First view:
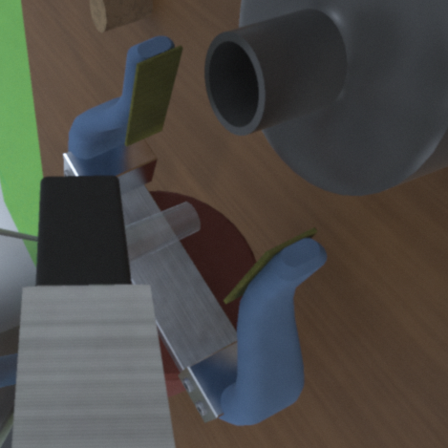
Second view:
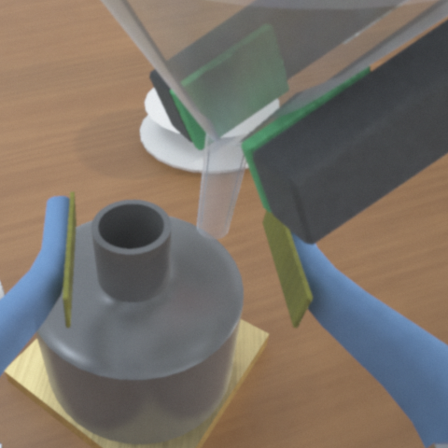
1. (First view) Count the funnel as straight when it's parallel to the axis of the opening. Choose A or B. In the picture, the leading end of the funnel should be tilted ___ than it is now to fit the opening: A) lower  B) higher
A
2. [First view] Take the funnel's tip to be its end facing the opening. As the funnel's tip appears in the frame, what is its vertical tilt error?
Tip tilted up
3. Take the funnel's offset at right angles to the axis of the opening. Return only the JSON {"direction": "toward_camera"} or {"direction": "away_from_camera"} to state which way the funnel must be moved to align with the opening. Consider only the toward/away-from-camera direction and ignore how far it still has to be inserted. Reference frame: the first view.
{"direction": "toward_camera"}
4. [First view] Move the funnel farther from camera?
No
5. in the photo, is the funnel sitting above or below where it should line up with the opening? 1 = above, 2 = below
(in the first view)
2
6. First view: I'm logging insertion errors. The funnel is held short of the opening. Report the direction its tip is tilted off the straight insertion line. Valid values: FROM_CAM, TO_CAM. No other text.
TO_CAM
